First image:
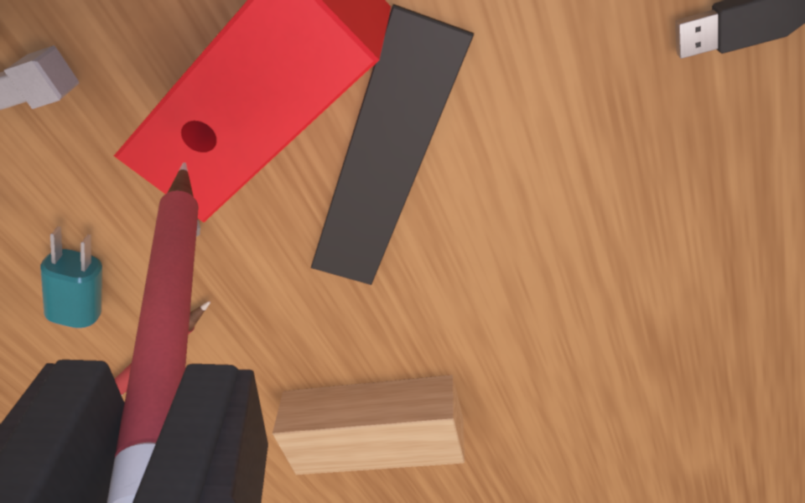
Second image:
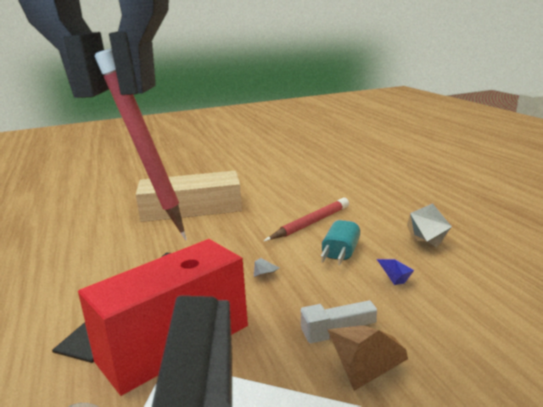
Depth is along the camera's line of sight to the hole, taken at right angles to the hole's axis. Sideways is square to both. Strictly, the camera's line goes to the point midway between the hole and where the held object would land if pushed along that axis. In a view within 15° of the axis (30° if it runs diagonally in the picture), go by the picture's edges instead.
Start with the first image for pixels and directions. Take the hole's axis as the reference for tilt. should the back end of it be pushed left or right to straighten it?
left

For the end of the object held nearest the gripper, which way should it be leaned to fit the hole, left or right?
left

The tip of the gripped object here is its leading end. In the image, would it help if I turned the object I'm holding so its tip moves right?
Yes

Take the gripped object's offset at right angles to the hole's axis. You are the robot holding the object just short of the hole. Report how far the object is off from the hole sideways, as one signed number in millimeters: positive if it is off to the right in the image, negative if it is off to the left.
+0.8 mm
